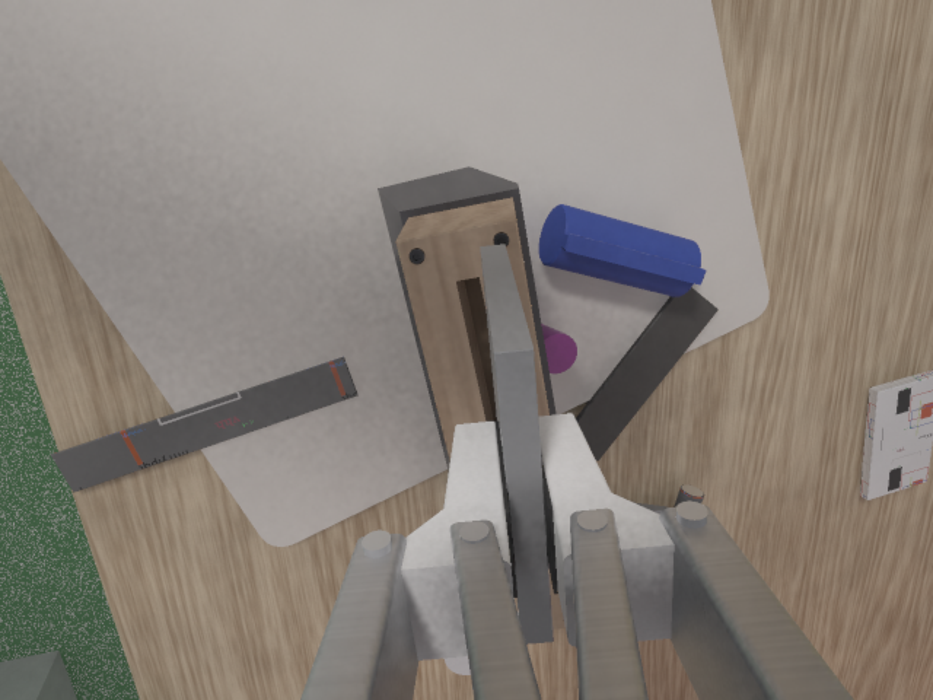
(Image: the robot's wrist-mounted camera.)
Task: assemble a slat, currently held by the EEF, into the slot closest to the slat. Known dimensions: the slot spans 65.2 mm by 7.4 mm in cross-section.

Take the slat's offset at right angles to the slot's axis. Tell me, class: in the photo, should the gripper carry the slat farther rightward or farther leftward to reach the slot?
It should carry it farther leftward.

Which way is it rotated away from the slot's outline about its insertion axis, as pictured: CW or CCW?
CW

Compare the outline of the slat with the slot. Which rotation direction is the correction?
Counterclockwise

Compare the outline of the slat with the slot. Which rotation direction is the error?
Clockwise

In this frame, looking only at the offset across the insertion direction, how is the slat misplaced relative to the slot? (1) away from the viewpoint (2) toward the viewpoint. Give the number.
2

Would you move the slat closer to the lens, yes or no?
No

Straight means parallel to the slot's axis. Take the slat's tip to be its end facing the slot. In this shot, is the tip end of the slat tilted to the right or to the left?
It's tilted to the left.

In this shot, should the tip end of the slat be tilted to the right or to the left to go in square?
It should be tilted to the right.
